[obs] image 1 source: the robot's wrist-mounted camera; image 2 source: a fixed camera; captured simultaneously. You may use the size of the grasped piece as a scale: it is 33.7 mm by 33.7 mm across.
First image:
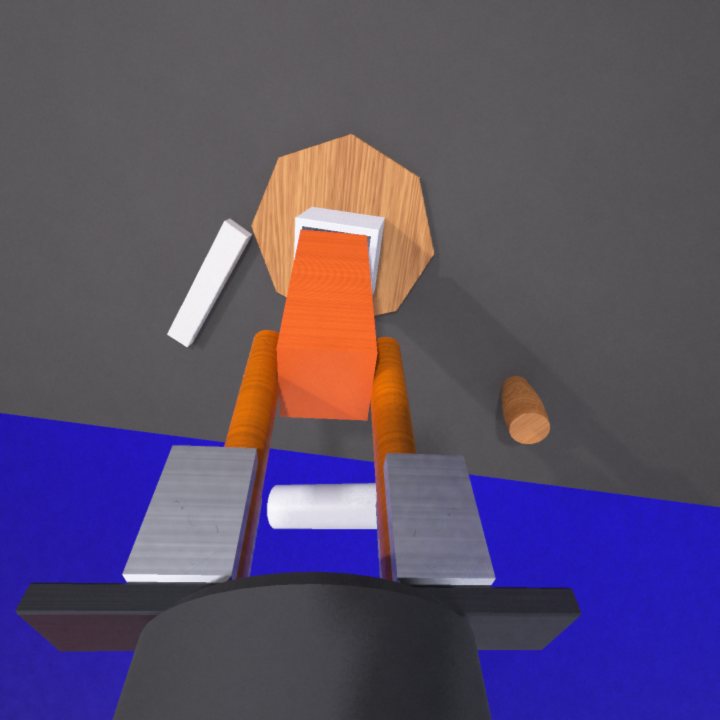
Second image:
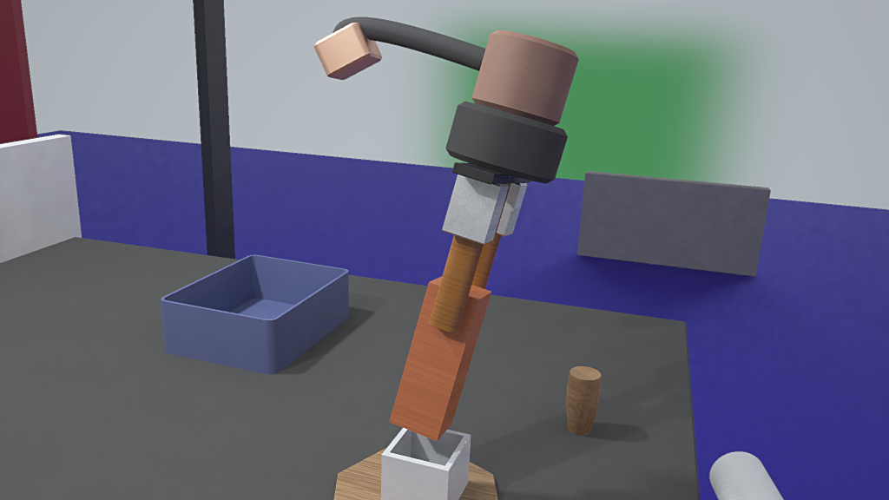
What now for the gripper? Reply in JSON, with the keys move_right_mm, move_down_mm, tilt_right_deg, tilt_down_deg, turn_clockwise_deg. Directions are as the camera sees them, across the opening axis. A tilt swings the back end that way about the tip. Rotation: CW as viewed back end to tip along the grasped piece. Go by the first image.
{"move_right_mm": -2.1, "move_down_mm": 5.4, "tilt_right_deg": -9, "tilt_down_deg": -12, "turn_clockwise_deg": 1}
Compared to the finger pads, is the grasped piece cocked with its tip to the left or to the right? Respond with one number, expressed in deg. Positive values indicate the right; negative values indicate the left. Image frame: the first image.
0
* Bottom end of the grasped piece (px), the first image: [332, 262]
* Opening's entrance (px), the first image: [333, 265]
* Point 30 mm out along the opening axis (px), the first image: [322, 281]
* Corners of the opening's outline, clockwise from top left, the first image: [301, 225], [371, 236], [362, 302], [298, 292]
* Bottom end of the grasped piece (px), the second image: [421, 423]
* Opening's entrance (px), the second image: [427, 443]
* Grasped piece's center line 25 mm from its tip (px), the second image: [431, 388]
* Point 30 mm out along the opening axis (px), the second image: [429, 403]
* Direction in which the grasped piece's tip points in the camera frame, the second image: [-0.27, 0.95, 0.18]
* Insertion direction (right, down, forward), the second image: [-0.04, 0.95, 0.30]
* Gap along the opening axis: 14 mm
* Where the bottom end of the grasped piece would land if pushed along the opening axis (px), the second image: [420, 441]
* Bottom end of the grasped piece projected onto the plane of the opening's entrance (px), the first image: [336, 256]
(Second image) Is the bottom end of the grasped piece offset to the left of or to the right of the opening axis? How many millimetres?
5 mm left
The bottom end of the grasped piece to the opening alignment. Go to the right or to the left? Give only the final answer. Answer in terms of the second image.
Right
